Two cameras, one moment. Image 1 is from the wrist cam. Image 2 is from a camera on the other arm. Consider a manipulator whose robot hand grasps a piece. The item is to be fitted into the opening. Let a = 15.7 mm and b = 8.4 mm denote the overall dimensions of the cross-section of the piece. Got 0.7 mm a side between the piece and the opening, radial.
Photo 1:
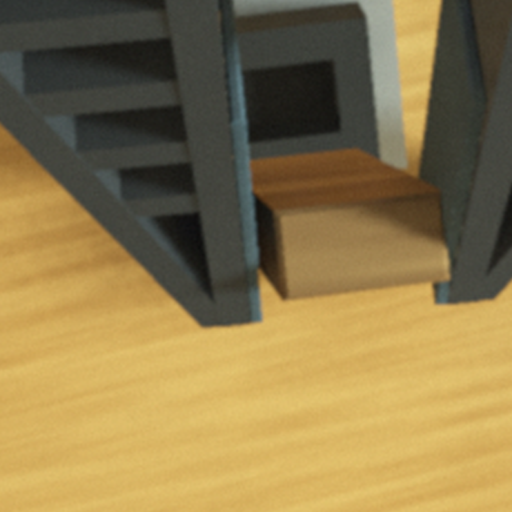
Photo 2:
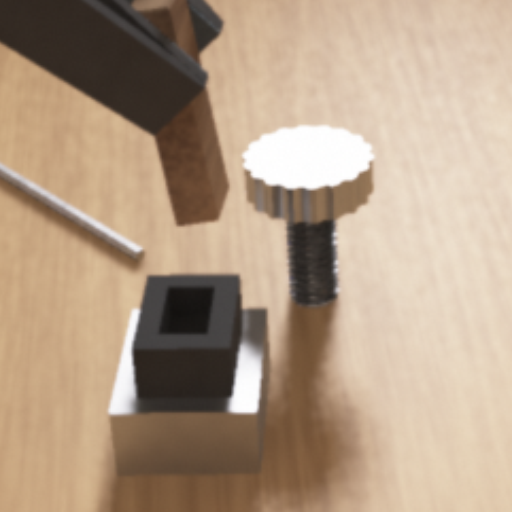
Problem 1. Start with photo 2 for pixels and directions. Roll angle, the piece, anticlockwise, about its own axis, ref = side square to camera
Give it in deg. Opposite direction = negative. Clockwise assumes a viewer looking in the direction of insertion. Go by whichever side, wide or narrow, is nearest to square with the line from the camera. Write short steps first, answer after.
Across its tip, its midline runs from (185, 210) to (222, 205)
Square to the camera, that would run from (185, 212) to (222, 203)
So it's rolled about 13° clockwise
Answer: -13
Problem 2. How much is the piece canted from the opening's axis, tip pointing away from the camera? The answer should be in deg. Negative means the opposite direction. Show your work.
If it were straight, the piece would be seen about 60° from end-on
It's seen about 68° from end-on
Its rear end leans 68 - 60 = 8° further from the camera, so its tip points nearer to the camera
Answer: -8
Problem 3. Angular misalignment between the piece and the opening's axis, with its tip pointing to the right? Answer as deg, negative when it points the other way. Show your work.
Tip at (204, 207)
30 mm back along its center line: (169, 63)
If it were straight, that would be at (192, 68)
The difference has a component of 22.6 px to the left
At about 5.42 px/mm, that's 22.6 / 5.42 = 4.2 mm
Its rear end leans asin(4.2 / 30) = 8° that way, so its tip points to the right
Answer: 8
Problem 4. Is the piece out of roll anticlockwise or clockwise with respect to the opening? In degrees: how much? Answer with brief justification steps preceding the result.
Across its tip, its midline runs from (185, 210) to (222, 205)
Matched to the opening, that would run from (185, 210) to (222, 204)
So it's rolled about 2° clockwise
Answer: Clockwise, 2°
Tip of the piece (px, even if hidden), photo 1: (294, 190)
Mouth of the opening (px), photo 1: (273, 104)
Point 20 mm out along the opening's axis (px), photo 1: (281, 143)
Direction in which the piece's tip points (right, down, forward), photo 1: [-0.15, -0.23, 0.96]
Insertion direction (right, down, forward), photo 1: [-0.06, -0.39, 0.92]
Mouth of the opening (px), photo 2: (187, 309)
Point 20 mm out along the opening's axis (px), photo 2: (179, 224)
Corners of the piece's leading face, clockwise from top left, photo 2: (191, 195), (227, 189), (217, 221), (179, 226)
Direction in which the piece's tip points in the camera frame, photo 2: [0.18, 0.91, 0.39]
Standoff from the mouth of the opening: 23.3 mm
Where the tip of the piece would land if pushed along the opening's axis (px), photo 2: (212, 307)
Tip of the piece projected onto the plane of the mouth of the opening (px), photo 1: (283, 140)
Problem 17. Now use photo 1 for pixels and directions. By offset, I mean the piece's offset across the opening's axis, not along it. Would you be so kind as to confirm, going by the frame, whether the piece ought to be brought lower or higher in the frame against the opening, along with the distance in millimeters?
Higher, 4.9 mm
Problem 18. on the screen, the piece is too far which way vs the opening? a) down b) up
a
